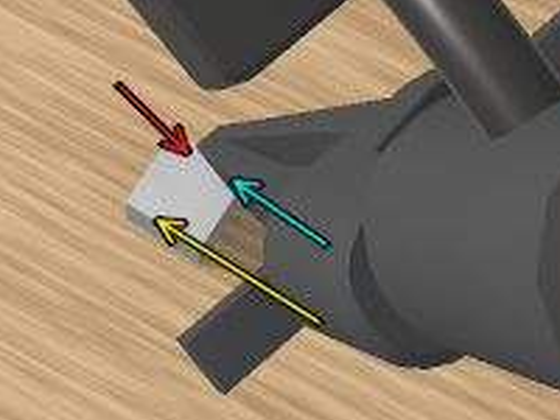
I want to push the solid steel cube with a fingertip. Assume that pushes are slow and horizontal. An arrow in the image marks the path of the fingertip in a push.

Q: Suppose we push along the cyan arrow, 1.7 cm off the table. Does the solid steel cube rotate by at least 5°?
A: Yes.
